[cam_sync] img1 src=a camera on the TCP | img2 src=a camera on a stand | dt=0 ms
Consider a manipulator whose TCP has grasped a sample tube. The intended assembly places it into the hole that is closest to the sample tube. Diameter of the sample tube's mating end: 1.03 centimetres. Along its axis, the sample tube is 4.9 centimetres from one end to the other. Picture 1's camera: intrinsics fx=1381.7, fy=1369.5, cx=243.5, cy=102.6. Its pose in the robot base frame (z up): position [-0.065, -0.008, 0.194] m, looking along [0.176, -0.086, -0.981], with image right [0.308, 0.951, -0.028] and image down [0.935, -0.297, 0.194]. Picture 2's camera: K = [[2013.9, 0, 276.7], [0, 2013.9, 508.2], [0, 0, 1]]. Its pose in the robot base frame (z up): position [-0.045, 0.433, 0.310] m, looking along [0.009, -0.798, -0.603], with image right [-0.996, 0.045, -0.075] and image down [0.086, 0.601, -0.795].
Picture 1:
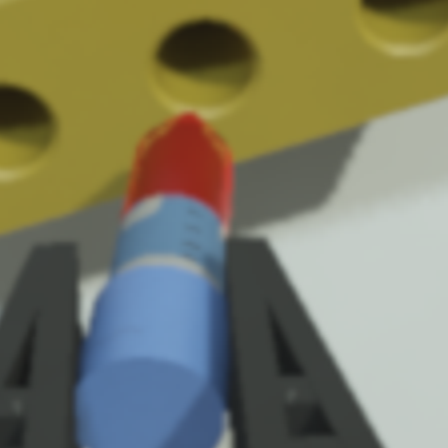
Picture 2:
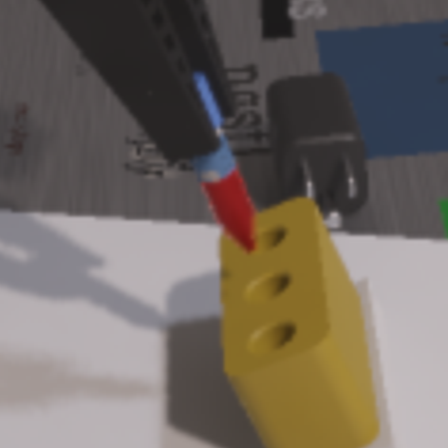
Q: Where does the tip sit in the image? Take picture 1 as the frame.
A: (189, 120)

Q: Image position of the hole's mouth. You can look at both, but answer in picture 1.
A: (204, 68)

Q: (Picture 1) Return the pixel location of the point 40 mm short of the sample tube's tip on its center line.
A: (157, 349)

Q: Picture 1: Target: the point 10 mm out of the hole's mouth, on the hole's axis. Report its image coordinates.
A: (209, 111)

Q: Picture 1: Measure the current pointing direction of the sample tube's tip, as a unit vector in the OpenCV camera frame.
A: [0.03, -0.47, 0.88]

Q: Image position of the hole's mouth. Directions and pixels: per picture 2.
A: (267, 286)

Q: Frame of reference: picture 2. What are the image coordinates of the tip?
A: (250, 252)

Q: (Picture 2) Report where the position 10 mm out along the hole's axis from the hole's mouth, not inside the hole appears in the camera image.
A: (252, 256)

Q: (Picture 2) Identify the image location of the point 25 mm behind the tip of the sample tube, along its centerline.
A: (215, 168)

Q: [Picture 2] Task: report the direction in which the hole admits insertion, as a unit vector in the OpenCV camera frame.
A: [0.40, 0.72, 0.57]

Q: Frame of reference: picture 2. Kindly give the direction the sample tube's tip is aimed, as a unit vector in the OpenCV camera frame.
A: [0.35, 0.79, 0.50]

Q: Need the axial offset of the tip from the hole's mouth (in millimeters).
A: 10.0 mm

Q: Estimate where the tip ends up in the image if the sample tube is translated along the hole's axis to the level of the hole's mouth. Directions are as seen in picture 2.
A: (266, 282)

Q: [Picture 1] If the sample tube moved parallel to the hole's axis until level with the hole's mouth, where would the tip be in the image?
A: (185, 77)

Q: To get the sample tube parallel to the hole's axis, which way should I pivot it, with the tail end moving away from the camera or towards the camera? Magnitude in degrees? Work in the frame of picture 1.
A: away, 2 degrees

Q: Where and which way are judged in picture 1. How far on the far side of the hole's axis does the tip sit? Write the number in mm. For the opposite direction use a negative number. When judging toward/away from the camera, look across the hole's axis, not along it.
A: 0.9

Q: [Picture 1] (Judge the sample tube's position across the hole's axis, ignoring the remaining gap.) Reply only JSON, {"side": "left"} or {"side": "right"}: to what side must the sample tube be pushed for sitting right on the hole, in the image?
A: {"side": "right"}

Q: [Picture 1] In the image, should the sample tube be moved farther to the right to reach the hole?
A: Yes
